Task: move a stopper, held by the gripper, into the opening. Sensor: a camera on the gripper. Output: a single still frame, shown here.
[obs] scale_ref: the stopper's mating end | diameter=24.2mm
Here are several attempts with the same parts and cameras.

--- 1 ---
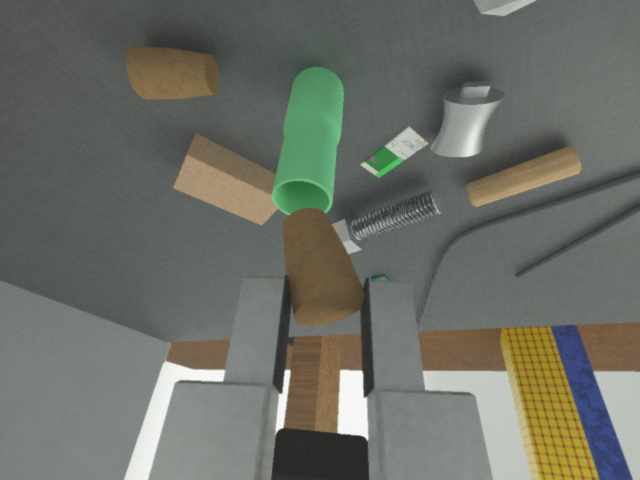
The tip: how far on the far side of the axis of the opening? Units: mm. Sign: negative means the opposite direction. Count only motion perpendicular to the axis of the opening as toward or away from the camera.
-3.2

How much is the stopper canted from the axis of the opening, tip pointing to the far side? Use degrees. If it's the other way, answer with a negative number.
+7

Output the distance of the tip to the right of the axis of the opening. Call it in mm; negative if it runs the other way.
+2.8
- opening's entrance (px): [302, 200]
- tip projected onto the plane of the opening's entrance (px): [309, 196]

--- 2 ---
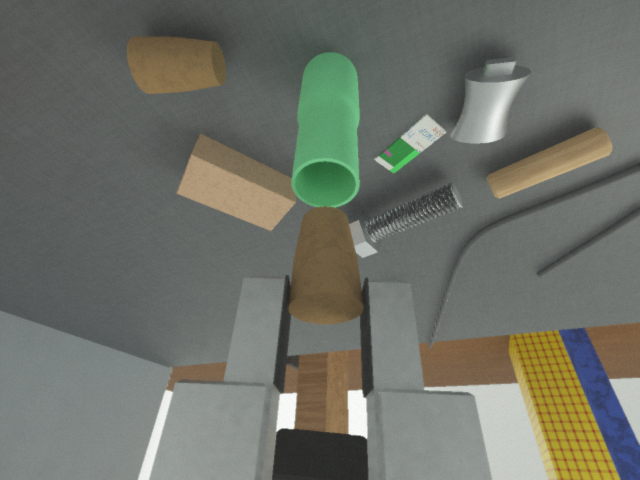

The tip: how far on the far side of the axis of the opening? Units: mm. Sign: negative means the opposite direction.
+11.9

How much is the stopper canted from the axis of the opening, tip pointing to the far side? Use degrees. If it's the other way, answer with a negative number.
+1

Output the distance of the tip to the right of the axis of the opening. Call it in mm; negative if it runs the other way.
+0.6
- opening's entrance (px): [325, 185]
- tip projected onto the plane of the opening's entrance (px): [325, 205]

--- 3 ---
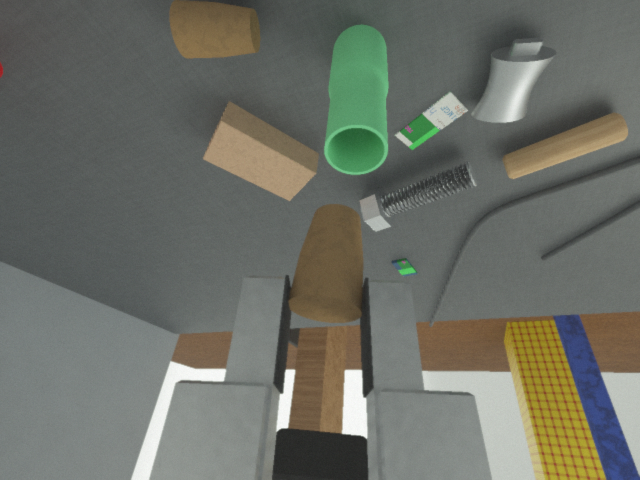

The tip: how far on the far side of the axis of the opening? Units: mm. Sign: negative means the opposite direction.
+9.7

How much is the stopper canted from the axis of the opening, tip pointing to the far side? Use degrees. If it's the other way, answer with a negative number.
-1

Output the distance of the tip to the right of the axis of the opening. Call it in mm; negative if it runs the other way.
-6.2
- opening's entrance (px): [355, 151]
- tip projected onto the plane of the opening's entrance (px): [340, 167]

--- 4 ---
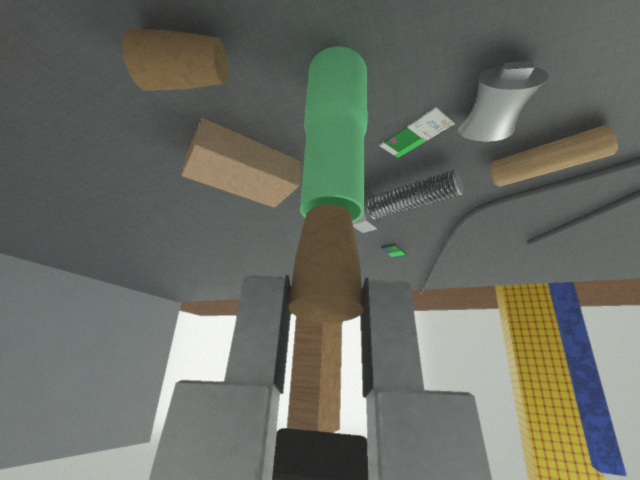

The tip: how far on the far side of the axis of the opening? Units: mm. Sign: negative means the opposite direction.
-2.8

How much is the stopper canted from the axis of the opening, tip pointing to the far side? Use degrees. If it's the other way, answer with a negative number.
+11

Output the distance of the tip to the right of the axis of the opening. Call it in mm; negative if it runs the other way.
-1.2
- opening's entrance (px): [331, 211]
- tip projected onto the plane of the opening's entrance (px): [329, 208]

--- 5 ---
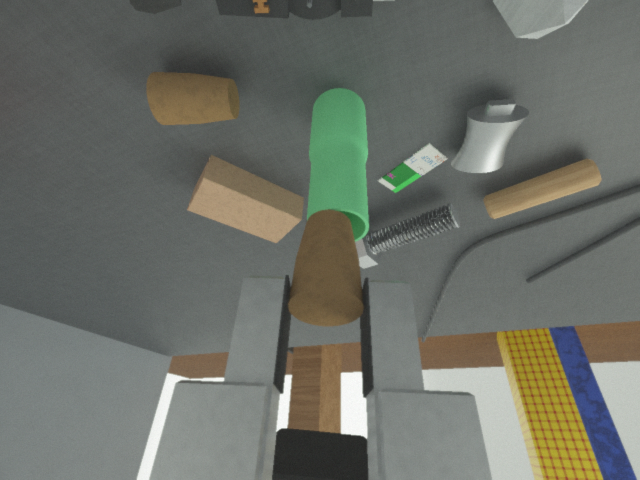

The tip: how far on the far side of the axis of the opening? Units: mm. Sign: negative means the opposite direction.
-4.6

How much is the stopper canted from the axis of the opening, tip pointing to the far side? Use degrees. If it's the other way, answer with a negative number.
+8

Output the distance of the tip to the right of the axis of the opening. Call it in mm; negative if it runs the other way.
-3.8
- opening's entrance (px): [337, 228]
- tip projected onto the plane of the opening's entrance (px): [328, 221]

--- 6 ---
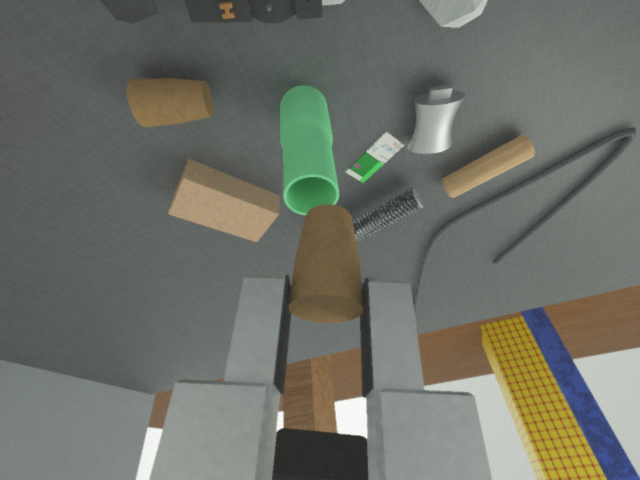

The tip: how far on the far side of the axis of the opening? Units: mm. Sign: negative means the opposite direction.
-10.9

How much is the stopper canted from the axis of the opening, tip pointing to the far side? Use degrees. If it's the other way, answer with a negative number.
-4

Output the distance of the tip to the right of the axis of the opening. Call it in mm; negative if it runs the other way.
+6.5
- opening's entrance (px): [311, 196]
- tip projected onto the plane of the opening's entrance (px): [323, 177]
